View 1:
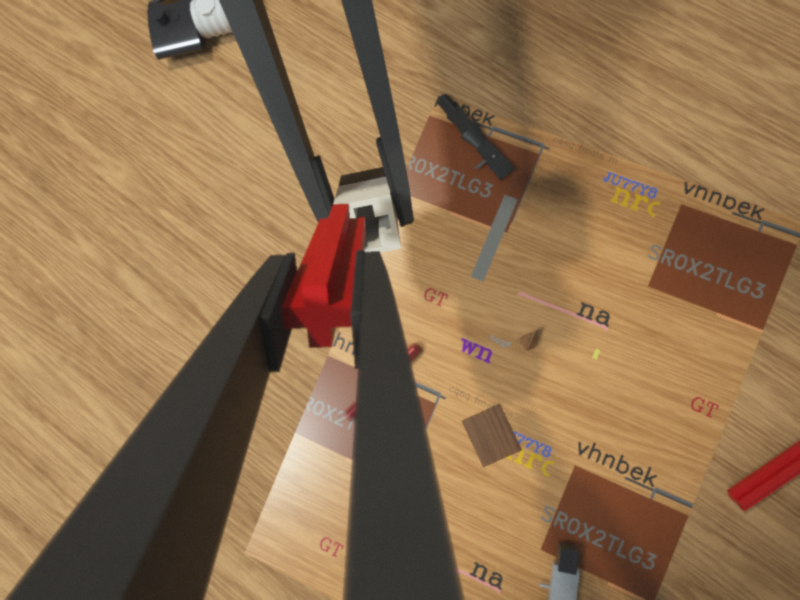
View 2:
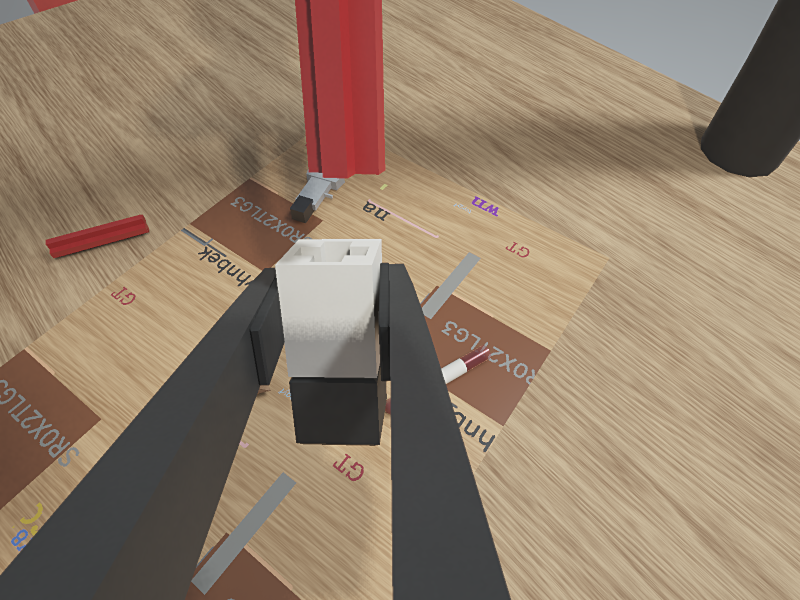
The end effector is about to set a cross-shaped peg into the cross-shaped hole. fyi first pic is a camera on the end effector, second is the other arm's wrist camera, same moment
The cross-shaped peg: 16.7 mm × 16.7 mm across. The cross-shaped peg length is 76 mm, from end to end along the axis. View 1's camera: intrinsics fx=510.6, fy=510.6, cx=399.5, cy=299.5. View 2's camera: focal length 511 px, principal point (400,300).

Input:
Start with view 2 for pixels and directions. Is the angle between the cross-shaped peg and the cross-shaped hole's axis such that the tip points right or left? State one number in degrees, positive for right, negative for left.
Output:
0

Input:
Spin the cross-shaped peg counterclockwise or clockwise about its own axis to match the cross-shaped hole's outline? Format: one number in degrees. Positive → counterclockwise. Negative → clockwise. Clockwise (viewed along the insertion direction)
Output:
10

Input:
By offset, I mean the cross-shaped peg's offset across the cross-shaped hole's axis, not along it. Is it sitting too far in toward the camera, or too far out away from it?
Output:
Too far in toward the camera

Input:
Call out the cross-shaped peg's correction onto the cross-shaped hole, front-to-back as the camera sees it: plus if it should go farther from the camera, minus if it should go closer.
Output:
+11.2 mm

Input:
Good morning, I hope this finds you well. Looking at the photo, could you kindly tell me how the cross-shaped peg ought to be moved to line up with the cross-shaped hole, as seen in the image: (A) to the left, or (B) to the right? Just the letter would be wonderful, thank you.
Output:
A

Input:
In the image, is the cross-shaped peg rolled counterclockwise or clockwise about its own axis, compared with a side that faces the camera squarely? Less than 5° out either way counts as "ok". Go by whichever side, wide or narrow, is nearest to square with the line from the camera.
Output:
clockwise

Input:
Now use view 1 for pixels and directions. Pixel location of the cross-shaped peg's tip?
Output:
(342,225)

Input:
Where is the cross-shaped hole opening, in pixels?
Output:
(367,227)

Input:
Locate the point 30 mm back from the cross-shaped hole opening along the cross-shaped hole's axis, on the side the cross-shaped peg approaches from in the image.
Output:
(366,254)

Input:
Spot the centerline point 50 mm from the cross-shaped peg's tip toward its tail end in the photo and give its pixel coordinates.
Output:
(328,276)

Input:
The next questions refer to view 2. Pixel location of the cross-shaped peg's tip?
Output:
(347,171)

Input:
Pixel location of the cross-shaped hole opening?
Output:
(332,250)

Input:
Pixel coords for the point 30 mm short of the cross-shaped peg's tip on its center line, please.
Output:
(339,24)

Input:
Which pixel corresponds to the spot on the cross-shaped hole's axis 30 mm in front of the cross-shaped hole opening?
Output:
(323,132)

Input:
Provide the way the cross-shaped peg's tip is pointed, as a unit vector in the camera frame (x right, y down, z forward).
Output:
[0.01, 0.91, 0.41]

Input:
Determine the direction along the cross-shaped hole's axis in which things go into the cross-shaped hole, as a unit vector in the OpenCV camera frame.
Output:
[0.02, 0.93, 0.37]

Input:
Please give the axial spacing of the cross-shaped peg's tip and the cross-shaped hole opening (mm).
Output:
22.1 mm

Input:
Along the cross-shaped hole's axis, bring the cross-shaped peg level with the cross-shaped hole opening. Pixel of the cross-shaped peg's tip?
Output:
(352,262)

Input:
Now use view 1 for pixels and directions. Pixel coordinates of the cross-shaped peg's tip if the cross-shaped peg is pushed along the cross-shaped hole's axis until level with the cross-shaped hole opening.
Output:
(346,208)

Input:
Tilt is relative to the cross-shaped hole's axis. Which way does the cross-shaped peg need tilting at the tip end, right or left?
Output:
Left

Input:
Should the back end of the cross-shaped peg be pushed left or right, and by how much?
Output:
Right, 2°

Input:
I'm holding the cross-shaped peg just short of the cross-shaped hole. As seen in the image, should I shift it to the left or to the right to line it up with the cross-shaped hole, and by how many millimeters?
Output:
To the right, 9.8 mm

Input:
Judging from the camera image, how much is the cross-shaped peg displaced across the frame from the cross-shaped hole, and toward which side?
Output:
9.8 mm toward the left
